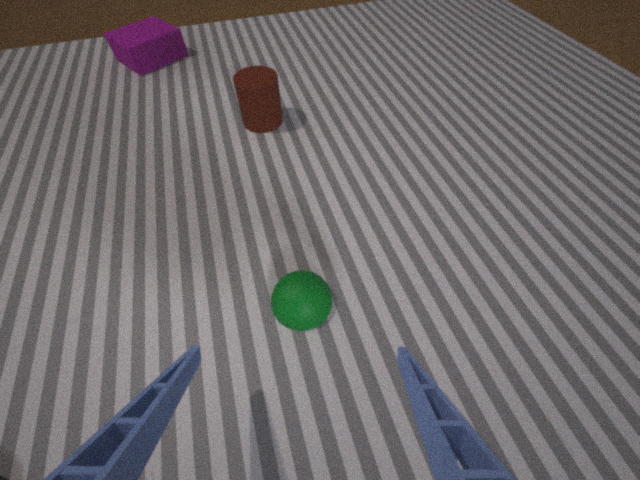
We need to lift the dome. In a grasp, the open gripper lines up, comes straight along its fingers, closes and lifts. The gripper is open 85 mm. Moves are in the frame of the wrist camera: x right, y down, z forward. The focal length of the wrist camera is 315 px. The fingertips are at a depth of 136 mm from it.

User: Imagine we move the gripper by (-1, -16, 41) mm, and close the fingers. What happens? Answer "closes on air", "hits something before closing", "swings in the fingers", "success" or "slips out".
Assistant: slips out

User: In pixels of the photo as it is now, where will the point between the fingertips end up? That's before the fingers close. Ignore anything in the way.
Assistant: (302, 299)

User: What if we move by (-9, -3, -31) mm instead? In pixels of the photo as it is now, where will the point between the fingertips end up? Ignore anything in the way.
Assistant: (266, 378)

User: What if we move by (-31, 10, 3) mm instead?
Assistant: (229, 374)

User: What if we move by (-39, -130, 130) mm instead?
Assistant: (262, 143)

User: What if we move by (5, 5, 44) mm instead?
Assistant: (312, 334)

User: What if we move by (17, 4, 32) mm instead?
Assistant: (334, 338)
